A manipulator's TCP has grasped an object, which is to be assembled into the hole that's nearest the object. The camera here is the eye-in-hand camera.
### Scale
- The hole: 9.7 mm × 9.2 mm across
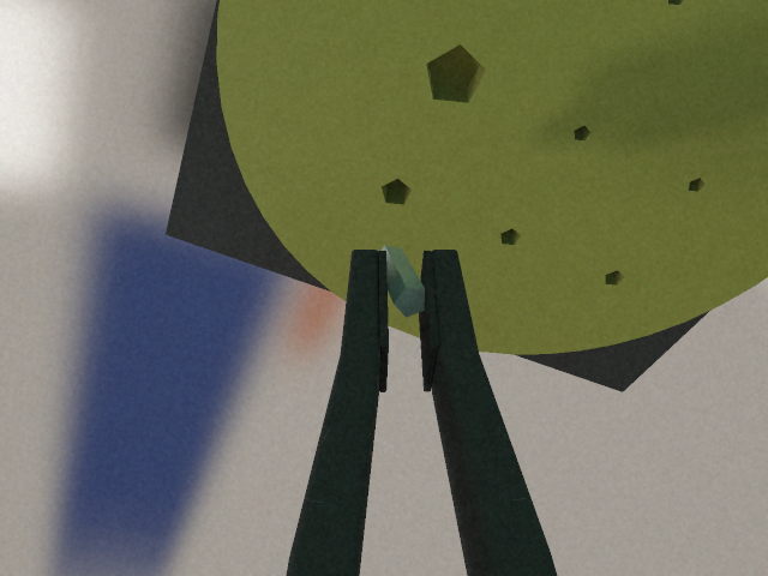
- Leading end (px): (389, 258)
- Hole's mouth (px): (396, 192)
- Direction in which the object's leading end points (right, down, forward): [-0.20, -0.46, 0.86]
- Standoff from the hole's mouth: 34.4 mm
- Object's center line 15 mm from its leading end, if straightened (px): (387, 294)
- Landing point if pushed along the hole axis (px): (393, 192)
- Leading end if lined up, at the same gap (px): (392, 258)
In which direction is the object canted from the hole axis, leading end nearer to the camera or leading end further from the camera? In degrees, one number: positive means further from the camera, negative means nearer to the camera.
13
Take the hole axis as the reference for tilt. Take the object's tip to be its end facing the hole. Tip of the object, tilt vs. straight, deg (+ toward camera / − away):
-13°
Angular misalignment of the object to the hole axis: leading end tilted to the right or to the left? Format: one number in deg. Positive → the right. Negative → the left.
-14
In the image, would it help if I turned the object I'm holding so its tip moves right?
Yes
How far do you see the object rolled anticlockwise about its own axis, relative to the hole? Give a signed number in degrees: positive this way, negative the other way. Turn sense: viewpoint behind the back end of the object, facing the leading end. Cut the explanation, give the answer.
22
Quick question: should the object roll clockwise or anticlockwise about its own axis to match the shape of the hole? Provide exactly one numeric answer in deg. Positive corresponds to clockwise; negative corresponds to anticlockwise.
22
